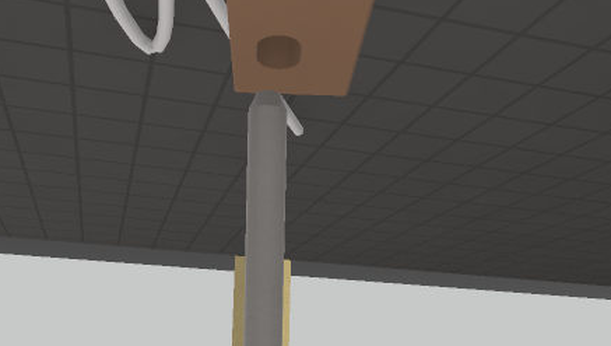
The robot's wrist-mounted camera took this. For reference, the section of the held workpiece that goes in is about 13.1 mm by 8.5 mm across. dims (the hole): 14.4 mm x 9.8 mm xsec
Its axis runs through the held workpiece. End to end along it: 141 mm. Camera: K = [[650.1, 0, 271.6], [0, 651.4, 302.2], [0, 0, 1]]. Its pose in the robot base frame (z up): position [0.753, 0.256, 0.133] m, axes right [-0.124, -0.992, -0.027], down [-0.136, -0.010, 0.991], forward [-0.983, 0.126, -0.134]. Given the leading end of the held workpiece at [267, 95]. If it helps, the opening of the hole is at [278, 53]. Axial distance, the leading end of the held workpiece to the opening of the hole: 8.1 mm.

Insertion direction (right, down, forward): [0.03, -0.99, 0.13]
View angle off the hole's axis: 61°
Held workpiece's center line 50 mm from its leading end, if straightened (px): [261, 318]
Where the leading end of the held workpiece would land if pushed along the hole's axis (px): [268, 61]
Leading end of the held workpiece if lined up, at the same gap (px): [277, 88]

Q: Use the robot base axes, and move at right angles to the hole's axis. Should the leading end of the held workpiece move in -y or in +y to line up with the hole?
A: -y

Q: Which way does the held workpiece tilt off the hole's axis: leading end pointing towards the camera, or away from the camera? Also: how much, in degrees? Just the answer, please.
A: Towards, 9°

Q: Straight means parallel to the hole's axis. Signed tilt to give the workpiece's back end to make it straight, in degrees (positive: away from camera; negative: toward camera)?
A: -9°

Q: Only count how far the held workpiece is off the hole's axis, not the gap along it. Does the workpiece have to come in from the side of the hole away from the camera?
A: Yes

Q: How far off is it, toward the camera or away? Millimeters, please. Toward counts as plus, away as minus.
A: -3.7 mm

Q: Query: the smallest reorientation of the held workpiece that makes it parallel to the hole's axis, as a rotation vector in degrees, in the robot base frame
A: [1, 9, 0]

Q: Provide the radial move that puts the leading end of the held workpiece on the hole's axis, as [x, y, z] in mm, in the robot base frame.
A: [3.3, -2.7, 0.0]
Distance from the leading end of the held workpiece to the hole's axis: 0.43 cm
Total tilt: 9°
